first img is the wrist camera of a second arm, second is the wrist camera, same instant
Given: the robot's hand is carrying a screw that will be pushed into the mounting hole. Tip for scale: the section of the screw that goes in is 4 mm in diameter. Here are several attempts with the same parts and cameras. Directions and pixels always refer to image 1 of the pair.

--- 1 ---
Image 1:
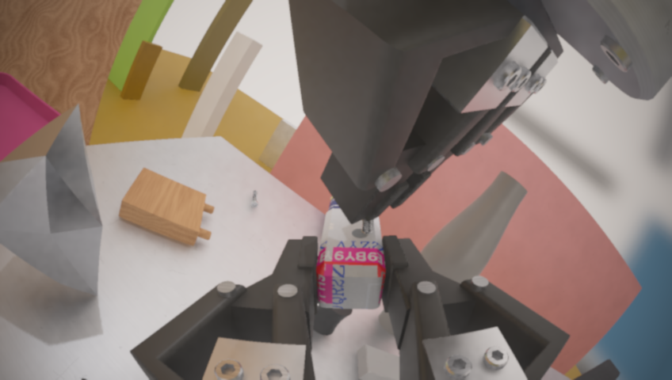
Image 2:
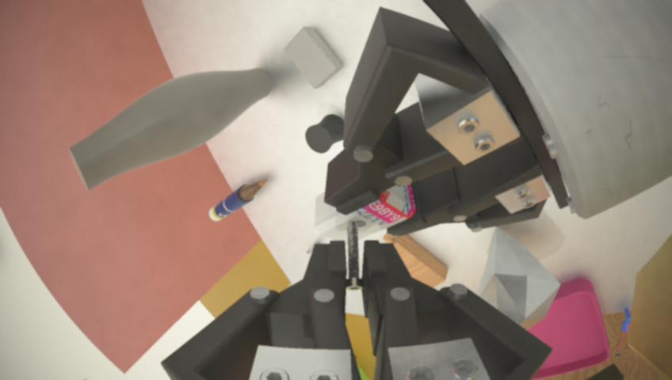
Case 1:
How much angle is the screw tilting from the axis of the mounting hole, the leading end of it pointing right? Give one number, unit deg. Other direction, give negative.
0
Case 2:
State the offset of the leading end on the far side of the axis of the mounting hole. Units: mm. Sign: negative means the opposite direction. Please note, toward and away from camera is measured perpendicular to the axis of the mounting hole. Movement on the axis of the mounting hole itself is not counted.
1.3
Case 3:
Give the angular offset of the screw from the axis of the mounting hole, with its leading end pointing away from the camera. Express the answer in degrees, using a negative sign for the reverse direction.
-1
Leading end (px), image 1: (367, 231)
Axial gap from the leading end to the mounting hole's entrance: 0.2 mm

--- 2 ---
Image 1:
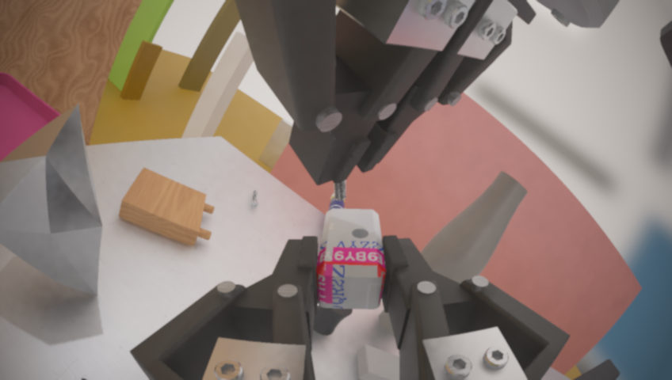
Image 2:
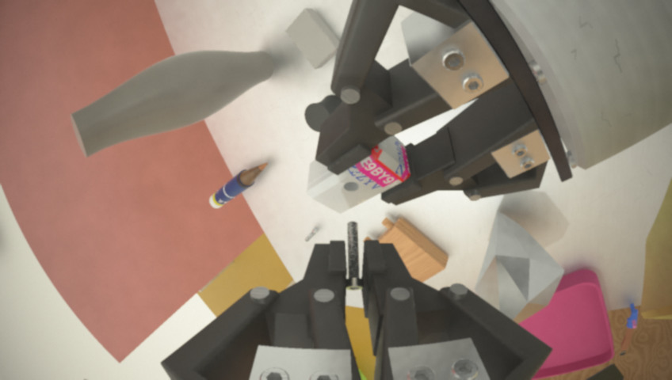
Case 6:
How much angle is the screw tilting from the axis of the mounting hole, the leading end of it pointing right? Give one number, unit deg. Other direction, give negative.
2
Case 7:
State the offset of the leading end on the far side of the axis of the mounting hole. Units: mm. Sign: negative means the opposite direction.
6.1
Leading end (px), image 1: (340, 197)
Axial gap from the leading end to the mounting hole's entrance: 9.7 mm

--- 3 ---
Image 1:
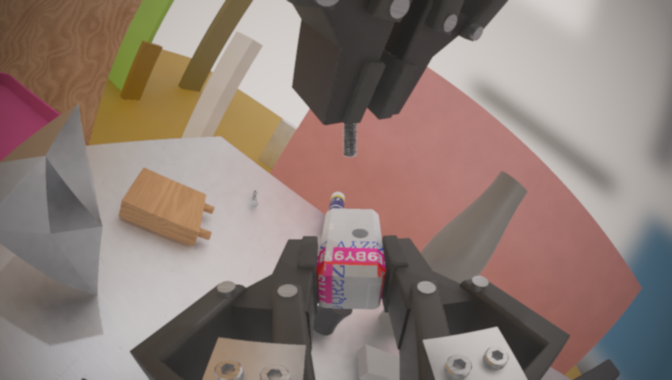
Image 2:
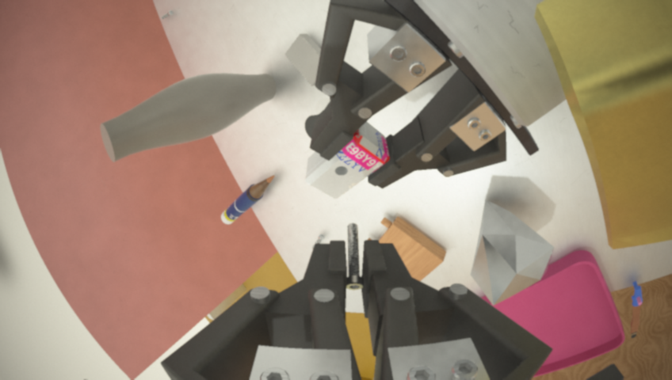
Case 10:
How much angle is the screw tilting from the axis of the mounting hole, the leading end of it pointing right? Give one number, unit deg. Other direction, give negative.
0
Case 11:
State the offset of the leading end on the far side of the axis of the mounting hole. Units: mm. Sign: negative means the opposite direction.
-1.5
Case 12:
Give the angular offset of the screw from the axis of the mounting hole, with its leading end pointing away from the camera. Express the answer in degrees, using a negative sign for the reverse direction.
0
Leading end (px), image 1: (349, 155)
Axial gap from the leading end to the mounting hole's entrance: 27.2 mm

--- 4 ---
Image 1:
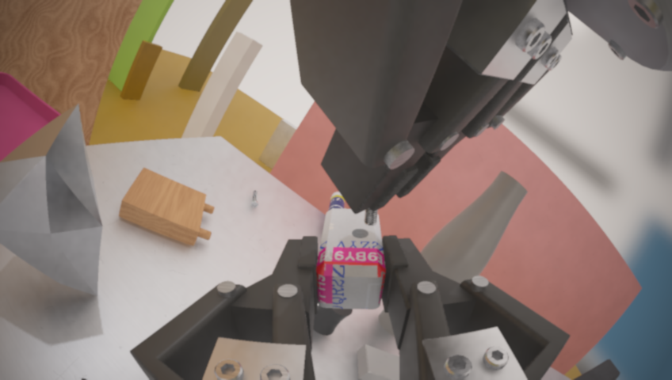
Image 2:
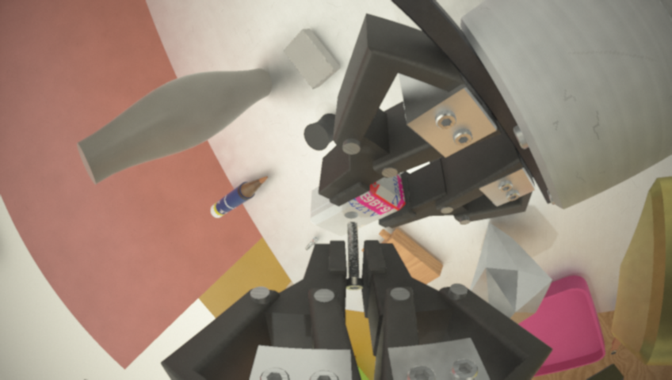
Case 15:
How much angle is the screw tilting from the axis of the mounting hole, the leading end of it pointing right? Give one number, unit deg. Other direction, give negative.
-1
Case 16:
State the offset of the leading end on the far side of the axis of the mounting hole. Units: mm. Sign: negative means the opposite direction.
-2.6
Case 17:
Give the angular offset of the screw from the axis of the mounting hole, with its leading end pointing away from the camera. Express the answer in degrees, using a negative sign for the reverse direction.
1
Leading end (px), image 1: (370, 222)
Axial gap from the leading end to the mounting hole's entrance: 6.1 mm
